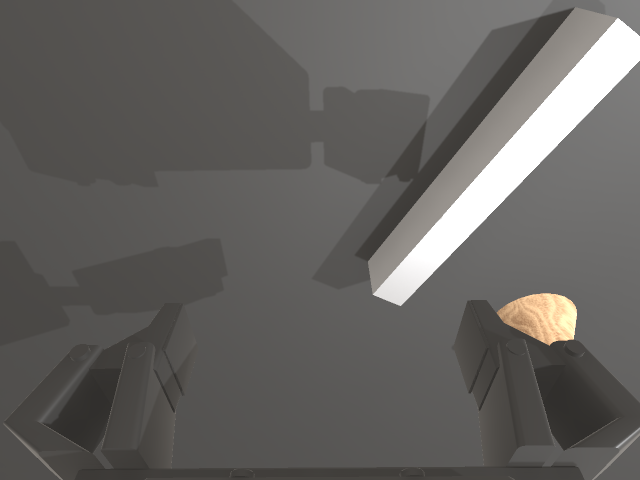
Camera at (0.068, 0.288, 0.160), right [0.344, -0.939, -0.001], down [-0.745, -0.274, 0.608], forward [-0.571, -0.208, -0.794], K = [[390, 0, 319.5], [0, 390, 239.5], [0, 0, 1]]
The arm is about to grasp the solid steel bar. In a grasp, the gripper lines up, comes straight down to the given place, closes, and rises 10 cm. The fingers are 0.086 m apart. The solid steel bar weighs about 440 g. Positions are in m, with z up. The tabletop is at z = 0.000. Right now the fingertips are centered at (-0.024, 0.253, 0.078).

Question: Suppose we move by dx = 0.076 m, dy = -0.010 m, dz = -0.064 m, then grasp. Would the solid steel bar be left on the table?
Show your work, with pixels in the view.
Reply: Open fingertips: (304, 54) and (554, 50)
Their height above the table: 0.014 m
Way in: a finger hits the solid steel bar at (558, 92).
Answer: Yes
